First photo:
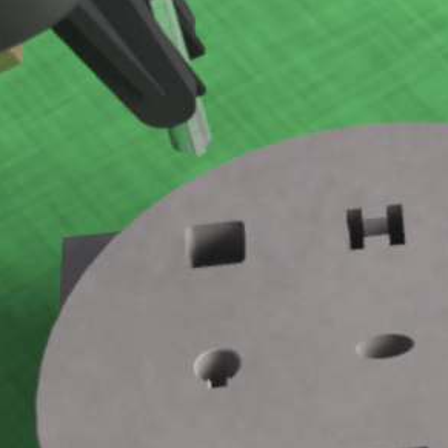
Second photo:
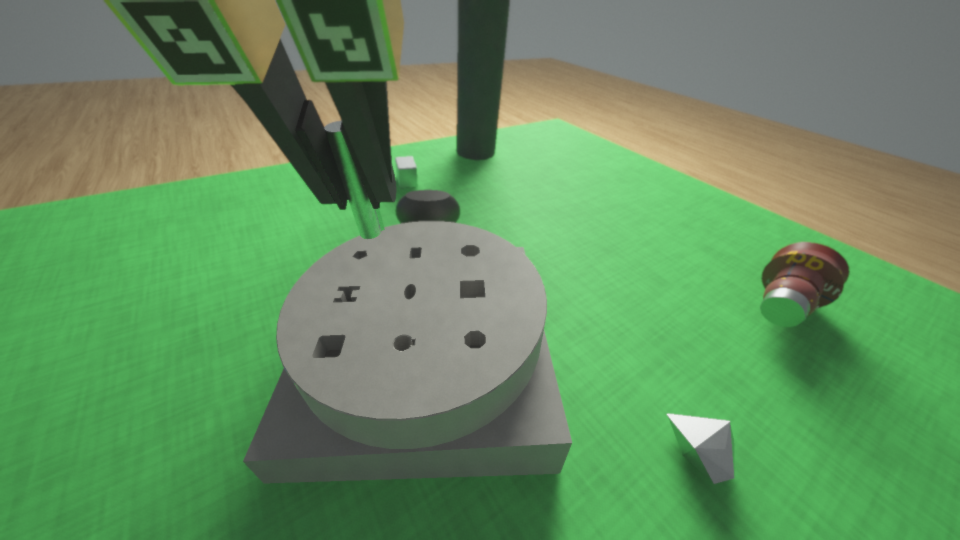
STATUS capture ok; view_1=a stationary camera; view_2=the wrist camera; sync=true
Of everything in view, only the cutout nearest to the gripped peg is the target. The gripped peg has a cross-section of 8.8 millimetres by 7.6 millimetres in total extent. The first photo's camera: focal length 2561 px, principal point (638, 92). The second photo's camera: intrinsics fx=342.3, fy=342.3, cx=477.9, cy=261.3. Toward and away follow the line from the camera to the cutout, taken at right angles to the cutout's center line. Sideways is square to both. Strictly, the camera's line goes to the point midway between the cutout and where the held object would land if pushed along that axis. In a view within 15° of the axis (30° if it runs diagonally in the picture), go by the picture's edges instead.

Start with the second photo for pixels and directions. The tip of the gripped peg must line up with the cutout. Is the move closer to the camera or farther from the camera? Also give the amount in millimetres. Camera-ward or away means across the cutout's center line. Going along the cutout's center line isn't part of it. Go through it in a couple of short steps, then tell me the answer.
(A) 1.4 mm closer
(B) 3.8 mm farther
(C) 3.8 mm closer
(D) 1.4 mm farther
The second photo: tip at (370, 232), cutout at (402, 342)
The first photo: tip at (191, 139), cutout at (217, 365)
Let g be the gap along the axis, d the offset away from the second photo's camera, and s the offset to the right in the second photo
s ≈ -1.8 mm
In the second photo it looks 40.7 mm out along the axis: 0.62 g + 0.78 d + 0.01 s = 40.7
In the first photo it looks 3.4 mm across the axis (right is positive): 0.98 d + 0.18 s = 3.4
Solving: g = 60.9 mm, d = 3.8 mm
Final answer: C

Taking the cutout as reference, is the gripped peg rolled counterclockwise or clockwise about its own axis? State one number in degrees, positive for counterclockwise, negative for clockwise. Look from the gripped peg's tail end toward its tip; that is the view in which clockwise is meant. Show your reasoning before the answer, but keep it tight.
Across its tip, its midline runs from (358, 236) to (382, 228)
Matched to the cutout, that would run from (358, 232) to (382, 231)
So it's rolled about 24° counterclockwise
Final answer: 24

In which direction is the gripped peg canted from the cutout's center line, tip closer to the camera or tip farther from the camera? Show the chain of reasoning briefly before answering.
If it were straight, the gripped peg would be seen about 57° from end-on
It's seen about 53° from end-on
Its tail end leans 57 - 53 = 4° closer to the camera, so its tip points farther from the camera
Final answer: farther

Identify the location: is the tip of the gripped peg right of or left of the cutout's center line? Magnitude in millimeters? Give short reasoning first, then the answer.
Tip at (370, 232), cutout at (402, 342)
Gap along the axis ≈ 60.7 mm
Pushed straight in, it lands at (397, 337)
Its miss has a component of 3.9 px left
Scale that way ≈ 2.21 px/mm
Offset = 3.9 / 2.21 = 1.8 mm
Final answer: left, 1.8 mm

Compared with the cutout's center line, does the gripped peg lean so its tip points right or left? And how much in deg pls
right, 2°
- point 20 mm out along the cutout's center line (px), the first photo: (204, 298)
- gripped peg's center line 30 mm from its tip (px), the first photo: (154, 19)
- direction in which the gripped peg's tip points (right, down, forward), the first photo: [0.10, 0.72, 0.68]
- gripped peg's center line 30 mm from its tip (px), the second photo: (347, 154)
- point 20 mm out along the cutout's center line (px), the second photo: (395, 314)
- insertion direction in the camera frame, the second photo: [0.01, 0.77, 0.64]
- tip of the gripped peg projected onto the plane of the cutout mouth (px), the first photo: (232, 352)
